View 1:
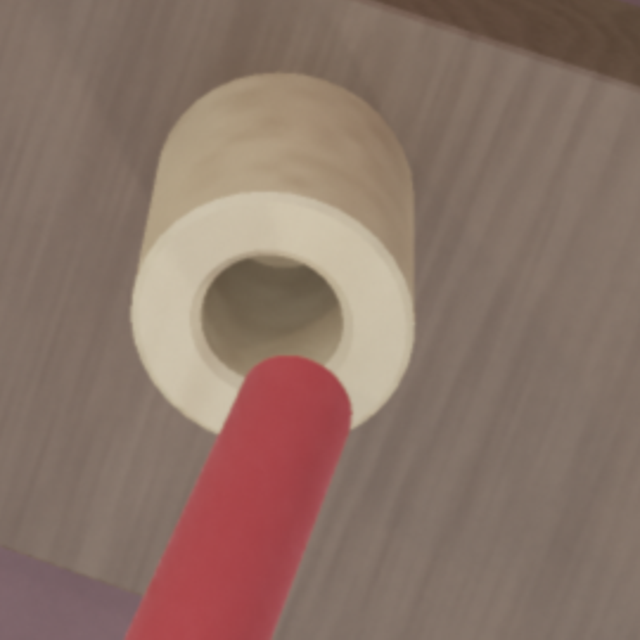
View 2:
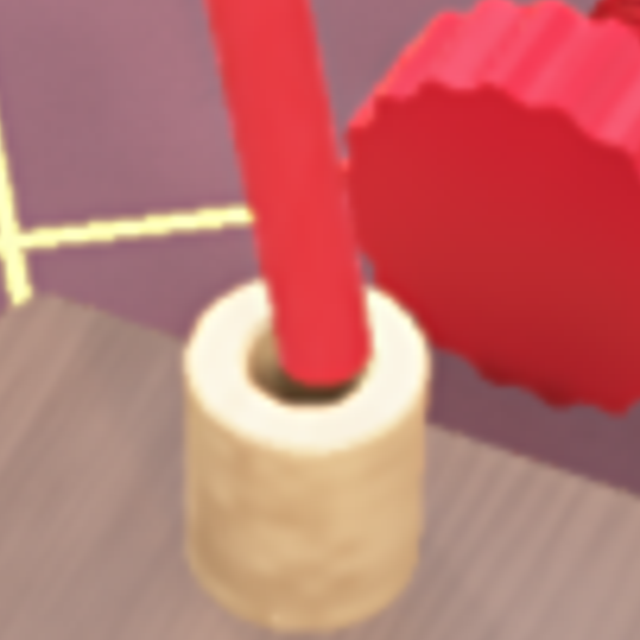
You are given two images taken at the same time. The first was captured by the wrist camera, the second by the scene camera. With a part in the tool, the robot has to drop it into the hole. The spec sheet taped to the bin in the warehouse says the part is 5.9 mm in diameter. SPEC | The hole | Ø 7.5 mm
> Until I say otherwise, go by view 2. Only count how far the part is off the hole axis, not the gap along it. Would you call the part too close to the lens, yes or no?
Yes

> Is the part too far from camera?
No

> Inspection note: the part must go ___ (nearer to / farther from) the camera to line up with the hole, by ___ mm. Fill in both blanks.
Farther from, 3 mm

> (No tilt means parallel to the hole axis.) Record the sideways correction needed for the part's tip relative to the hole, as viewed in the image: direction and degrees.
Left, 9.1°

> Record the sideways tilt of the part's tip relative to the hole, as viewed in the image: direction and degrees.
Right, 9.1°

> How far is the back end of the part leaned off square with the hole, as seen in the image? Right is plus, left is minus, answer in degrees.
-9.1°

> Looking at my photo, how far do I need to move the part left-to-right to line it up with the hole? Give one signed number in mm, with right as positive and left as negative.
-1 mm
